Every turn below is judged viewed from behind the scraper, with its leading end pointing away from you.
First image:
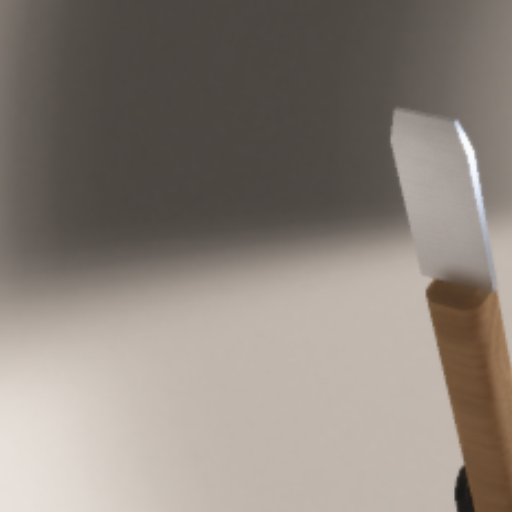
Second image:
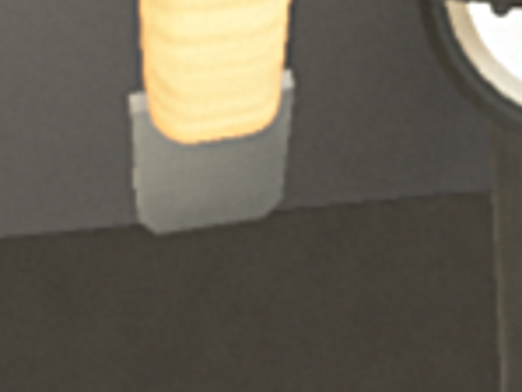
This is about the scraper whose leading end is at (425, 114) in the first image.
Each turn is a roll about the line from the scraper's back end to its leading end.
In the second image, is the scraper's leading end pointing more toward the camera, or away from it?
Away
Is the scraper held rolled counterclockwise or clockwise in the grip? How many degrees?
Counterclockwise, 11°
